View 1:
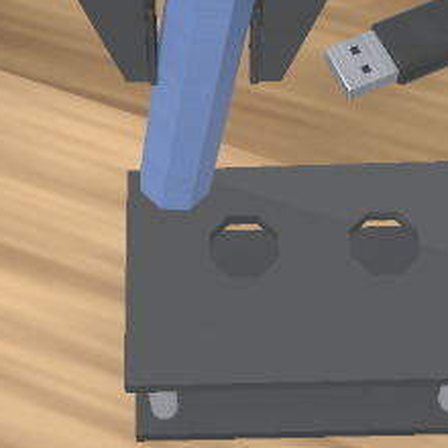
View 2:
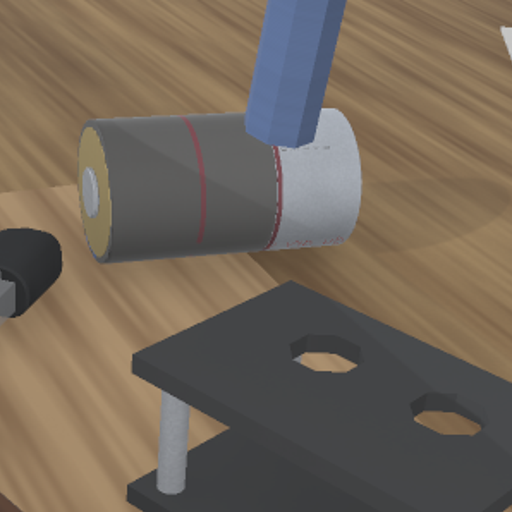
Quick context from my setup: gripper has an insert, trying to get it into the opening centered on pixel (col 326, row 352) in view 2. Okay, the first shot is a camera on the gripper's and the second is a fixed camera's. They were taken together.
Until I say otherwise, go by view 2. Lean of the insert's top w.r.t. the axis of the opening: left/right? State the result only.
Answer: right
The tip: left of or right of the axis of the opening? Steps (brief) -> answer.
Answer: Tip at (278, 130), opening at (326, 352)
Gap along the axis ≈ 37.6 mm
Pushed straight in, it lands at (257, 339)
Its miss has a component of 69.9 px left
Scale that way ≈ 5.82 px/mm
Offset = 69.9 / 5.82 = 12.0 mm
So: left
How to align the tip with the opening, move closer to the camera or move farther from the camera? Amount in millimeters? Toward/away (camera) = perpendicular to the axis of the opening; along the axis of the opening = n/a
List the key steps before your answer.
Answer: View 2: tip at (278, 130), opening at (326, 352)
View 1: tip at (174, 178), opening at (244, 246)
Let g be the gap along the axis, d the offset away from view 2's camera, and s the offset to the right in view 2
s ≈ -12.0 mm
In view 2 it looks 33.4 mm out along the axis: 0.87 g + 0.49 d + 0.01 s = 33.4
In view 1 it looks -10.6 mm across the axis (right is positive): -0.6 d + 0.8 s = -10.6
Solving: g = 37.6 mm, d = 1.7 mm
So: 1.7 mm closer
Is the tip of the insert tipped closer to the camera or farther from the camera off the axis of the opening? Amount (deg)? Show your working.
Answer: If it were straight, the insert would be seen about 69° from end-on
It's seen about 64° from end-on
Its top leans 69 - 64 = 5° closer to the camera, so its tip points farther from the camera
So: 5 degrees farther
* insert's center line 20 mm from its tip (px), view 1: (186, 114)
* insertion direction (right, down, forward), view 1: [0.04, 0.55, 0.83]
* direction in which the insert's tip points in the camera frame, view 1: [-0.09, 0.54, 0.83]
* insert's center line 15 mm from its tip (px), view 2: (298, 38)
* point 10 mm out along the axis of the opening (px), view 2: (333, 301)
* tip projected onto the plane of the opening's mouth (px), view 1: (185, 277)
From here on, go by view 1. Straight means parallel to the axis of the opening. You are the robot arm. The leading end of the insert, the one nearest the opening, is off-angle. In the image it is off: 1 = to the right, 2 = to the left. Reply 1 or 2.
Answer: 2
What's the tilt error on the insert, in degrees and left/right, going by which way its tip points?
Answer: 8° left
